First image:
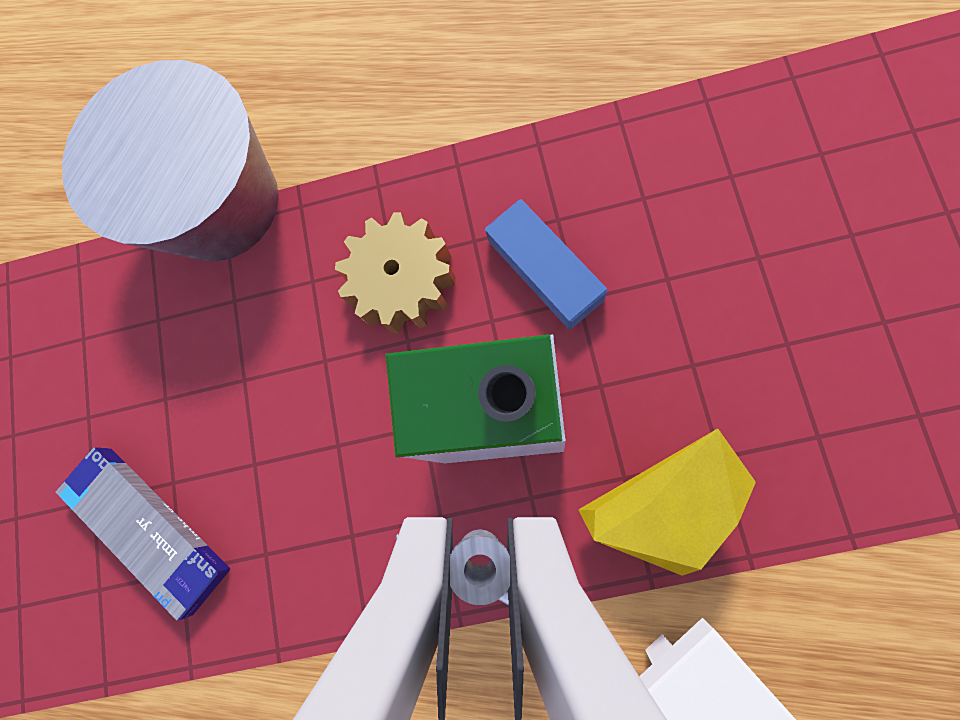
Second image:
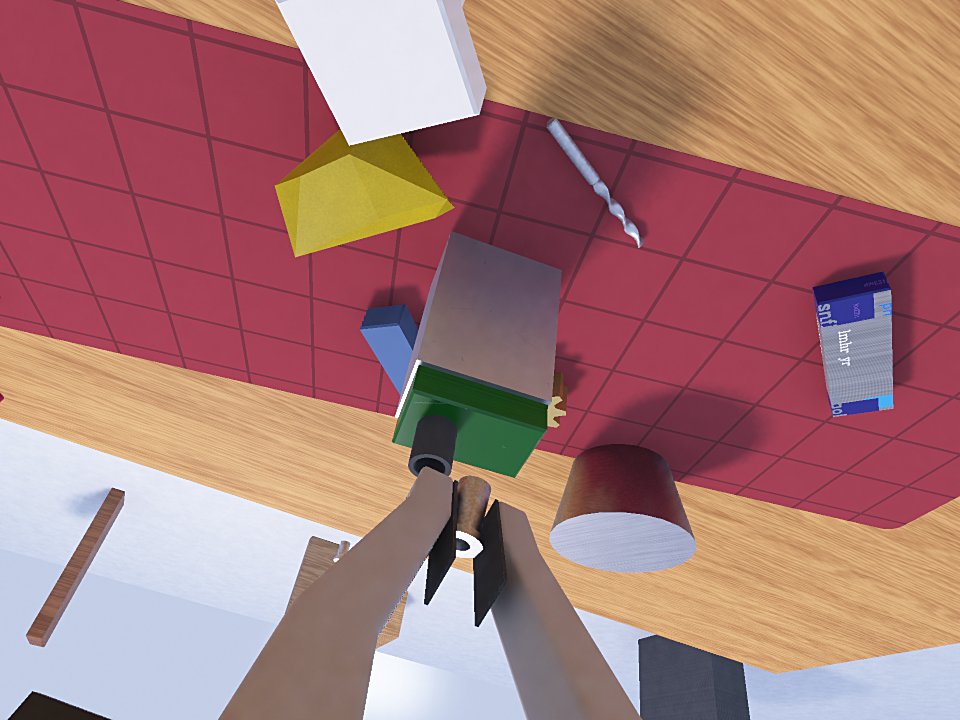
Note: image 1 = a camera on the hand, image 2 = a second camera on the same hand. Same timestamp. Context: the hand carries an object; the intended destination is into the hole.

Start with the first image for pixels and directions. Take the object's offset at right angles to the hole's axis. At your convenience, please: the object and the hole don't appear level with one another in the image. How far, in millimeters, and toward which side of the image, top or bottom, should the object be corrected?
Toward the top, 32.6 mm
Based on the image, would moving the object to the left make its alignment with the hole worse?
Yes
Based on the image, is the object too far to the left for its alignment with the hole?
Yes
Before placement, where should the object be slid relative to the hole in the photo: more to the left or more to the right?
It should be slid more to the right.
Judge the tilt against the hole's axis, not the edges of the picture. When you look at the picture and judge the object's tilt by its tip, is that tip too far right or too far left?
The tip is too far left.
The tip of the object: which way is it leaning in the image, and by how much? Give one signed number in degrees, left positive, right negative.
6.5°
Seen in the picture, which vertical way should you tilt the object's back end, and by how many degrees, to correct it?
Down, 3.2°
